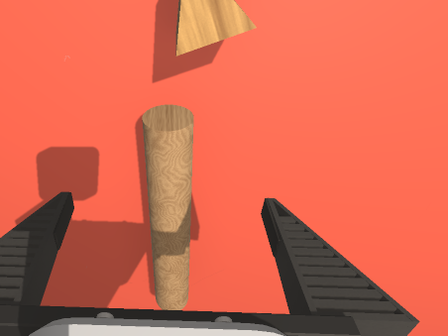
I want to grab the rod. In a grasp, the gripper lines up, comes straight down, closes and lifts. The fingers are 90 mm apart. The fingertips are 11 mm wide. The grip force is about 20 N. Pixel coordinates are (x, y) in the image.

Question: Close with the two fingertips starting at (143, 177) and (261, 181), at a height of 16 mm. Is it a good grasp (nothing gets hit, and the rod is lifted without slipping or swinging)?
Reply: Yes
